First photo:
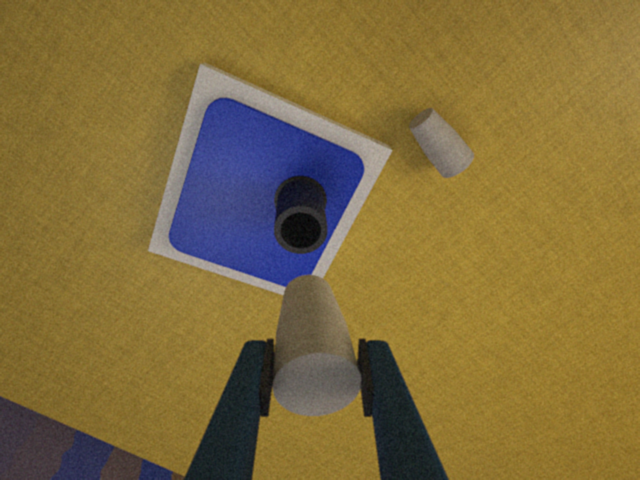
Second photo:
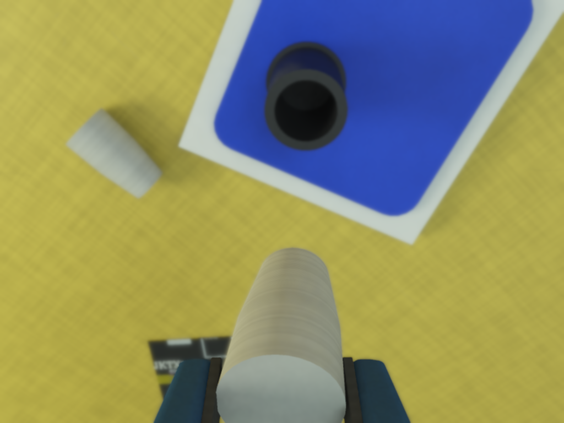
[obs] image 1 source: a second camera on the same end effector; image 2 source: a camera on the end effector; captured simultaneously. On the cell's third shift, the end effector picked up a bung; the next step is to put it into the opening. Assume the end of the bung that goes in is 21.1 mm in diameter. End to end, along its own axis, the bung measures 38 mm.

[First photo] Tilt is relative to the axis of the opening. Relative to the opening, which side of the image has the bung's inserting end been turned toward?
Left

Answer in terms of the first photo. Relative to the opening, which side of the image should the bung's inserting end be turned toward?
Right

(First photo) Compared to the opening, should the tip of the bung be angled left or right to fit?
Right.

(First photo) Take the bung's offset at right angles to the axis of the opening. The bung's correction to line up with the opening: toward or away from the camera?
Away

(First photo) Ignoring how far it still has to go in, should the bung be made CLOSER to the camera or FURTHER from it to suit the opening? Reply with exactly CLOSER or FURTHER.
FURTHER

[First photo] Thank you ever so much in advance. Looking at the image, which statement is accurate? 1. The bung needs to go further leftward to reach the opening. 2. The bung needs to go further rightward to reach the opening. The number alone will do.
1

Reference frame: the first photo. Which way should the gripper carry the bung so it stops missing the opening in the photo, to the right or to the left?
It should carry it to the left.

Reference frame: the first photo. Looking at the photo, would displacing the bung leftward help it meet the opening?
Yes
